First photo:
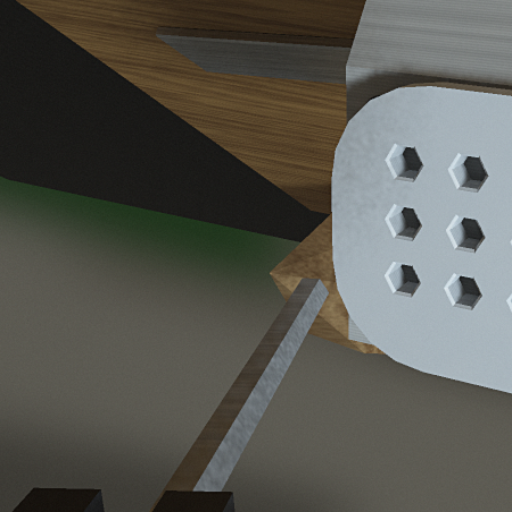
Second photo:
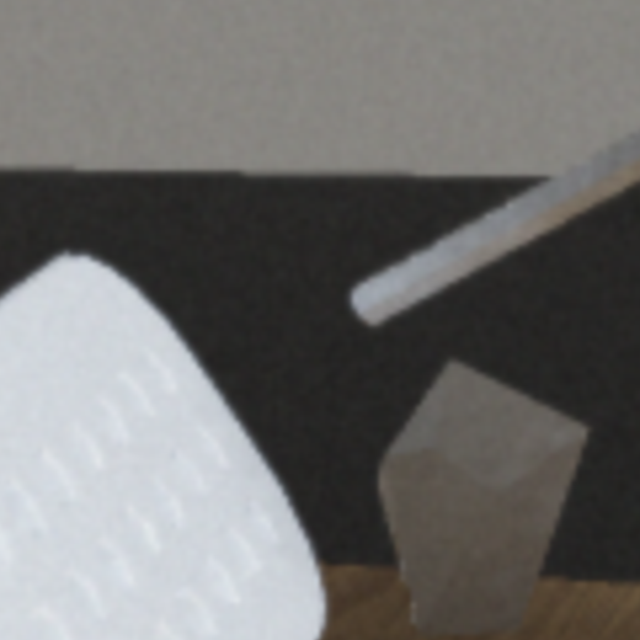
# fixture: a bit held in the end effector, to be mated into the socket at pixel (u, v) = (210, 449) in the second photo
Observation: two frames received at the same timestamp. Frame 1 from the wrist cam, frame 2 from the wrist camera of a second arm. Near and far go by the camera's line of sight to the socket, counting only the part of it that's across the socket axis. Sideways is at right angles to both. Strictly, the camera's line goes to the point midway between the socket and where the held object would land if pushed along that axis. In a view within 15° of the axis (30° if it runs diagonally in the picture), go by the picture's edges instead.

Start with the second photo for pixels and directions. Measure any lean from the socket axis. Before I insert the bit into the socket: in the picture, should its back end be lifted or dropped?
Lifted
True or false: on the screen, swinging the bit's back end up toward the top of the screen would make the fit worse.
False
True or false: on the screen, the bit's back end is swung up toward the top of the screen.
False
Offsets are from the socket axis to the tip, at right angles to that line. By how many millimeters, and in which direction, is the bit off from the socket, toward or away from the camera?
2 mm away from the camera
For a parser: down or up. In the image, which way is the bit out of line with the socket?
up
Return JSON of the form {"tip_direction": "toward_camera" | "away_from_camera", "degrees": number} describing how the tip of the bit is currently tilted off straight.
{"tip_direction": "away_from_camera", "degrees": 20}
